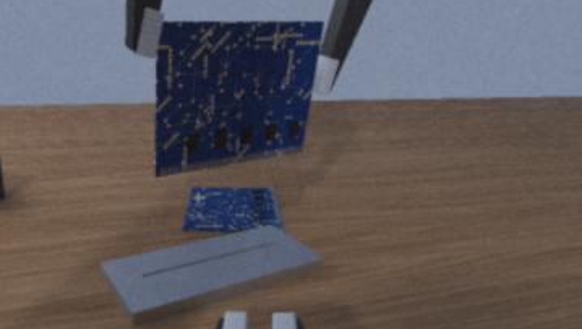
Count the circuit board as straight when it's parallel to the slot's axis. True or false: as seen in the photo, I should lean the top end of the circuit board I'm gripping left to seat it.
True
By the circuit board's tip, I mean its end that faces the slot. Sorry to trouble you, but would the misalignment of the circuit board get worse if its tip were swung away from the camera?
Yes
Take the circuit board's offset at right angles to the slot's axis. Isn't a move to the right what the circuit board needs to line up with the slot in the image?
No
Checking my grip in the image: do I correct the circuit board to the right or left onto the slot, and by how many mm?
Left, 8.6 mm
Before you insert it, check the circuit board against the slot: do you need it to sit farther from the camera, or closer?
Farther
